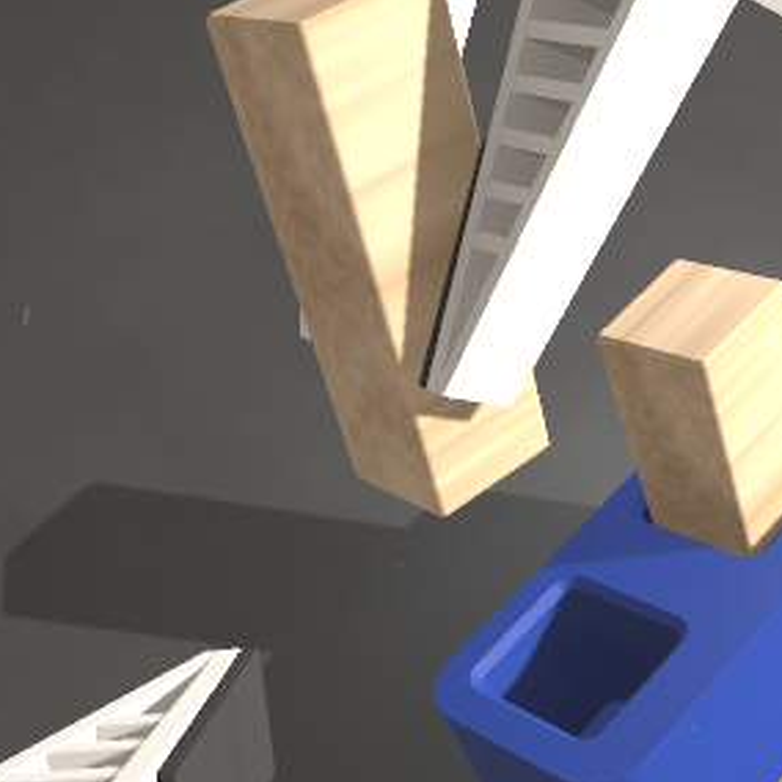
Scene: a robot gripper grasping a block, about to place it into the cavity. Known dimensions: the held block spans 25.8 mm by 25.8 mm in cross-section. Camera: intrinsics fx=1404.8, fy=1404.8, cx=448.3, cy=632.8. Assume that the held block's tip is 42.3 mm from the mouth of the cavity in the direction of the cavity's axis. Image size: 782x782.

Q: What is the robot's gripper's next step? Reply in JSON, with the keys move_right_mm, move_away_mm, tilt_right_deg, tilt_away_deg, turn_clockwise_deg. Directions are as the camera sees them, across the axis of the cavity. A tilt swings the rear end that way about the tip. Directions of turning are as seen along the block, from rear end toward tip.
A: {"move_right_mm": 7.7, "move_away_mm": -14.1, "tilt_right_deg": -6, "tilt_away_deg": -6, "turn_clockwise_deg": -4}

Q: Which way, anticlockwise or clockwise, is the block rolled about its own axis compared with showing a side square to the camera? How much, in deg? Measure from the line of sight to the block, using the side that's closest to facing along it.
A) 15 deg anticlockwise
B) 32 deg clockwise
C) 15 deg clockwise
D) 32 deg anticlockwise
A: D
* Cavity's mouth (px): [576, 653]
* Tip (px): [452, 463]
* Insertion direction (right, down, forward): [0.32, 0.66, 0.68]
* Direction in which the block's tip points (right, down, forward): [0.24, 0.76, 0.60]
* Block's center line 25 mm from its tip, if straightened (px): [404, 351]
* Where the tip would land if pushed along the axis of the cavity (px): [520, 622]
